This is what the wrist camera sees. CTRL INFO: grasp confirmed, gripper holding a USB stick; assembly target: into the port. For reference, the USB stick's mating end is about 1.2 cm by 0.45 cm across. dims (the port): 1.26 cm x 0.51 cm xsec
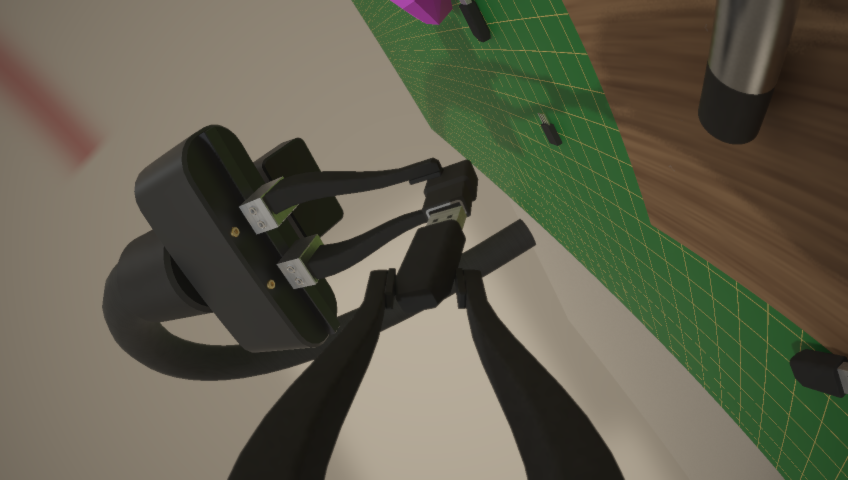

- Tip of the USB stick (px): (448, 215)
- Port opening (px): (446, 212)
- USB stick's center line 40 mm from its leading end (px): (419, 292)
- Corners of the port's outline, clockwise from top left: (427, 211), (459, 201), (464, 213), (433, 223)
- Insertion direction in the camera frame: [0.14, -0.55, 0.83]
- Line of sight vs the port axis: 29 deg
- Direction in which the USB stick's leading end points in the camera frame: [0.24, -0.58, 0.78]
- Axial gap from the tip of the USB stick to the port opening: 10.3 mm
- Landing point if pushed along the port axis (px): (451, 201)
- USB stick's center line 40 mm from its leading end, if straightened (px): (433, 288)
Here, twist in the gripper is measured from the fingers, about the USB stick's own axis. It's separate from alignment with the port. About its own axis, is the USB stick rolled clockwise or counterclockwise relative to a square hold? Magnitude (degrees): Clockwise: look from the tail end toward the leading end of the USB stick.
Counterclockwise, 26 deg
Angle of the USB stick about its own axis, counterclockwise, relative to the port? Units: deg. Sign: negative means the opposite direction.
1
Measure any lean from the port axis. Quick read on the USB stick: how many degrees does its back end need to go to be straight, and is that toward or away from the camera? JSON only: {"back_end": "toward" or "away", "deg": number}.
{"back_end": "toward", "deg": 4}
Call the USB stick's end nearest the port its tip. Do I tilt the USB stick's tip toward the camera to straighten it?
No.
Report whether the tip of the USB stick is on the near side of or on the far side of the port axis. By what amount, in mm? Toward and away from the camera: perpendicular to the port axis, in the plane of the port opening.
Near side, 5.0 mm
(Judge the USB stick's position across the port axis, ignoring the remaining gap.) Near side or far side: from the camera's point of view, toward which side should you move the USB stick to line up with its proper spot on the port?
Far side
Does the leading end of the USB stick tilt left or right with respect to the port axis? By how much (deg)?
Right, 5 deg
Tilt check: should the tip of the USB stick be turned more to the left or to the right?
left
